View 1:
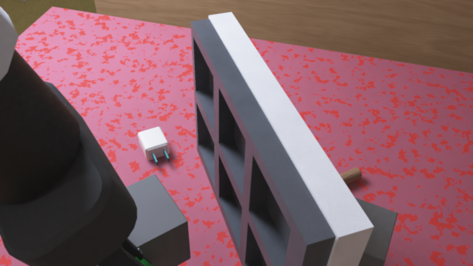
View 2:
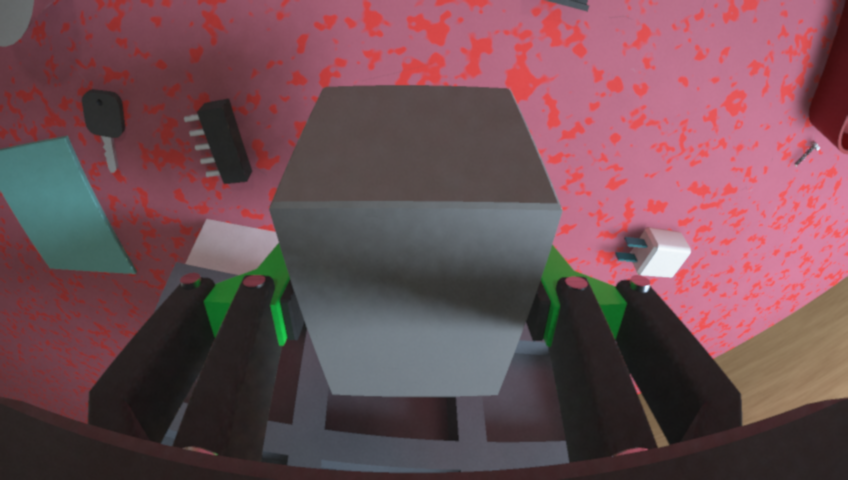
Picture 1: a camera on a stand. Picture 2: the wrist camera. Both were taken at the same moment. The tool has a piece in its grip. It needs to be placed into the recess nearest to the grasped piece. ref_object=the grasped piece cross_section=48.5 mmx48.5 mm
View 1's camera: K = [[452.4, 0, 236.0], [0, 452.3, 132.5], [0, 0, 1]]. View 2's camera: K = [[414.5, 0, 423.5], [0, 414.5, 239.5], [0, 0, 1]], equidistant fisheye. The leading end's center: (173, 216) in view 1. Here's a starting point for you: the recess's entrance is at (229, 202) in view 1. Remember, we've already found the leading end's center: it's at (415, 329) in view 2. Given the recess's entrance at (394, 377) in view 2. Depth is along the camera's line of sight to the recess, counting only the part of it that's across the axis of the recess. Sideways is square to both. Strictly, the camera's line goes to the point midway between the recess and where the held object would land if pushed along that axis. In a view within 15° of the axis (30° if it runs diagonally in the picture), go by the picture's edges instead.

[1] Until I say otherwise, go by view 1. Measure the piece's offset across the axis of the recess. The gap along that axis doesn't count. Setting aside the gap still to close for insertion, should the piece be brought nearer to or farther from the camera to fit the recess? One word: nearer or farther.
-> farther

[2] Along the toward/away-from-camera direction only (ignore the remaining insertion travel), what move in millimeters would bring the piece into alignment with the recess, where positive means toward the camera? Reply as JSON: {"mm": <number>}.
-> {"mm": -5.3}

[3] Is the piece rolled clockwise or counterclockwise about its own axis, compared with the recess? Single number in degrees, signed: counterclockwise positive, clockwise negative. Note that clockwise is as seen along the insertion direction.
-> -1

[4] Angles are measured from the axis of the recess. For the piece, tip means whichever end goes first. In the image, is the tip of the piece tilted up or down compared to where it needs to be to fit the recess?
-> up

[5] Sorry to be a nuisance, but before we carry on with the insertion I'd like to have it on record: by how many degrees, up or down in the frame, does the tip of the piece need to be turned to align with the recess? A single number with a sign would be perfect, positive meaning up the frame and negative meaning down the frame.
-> -12°

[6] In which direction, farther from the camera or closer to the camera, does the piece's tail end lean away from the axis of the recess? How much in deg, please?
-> Closer, 9 degrees

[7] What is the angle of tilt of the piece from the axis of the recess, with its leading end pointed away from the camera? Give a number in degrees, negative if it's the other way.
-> 9
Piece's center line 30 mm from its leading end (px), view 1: (135, 235)
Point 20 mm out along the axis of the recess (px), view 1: (204, 208)
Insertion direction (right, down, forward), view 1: [0.95, -0.21, 0.25]
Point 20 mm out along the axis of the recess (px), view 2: (406, 354)
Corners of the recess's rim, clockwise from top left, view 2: (337, 315), (451, 332), (459, 441), (324, 429)
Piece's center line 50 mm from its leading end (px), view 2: (415, 210)
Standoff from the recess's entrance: 44.3 mm
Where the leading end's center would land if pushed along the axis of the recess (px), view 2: (387, 386)
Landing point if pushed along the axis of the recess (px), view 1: (230, 201)
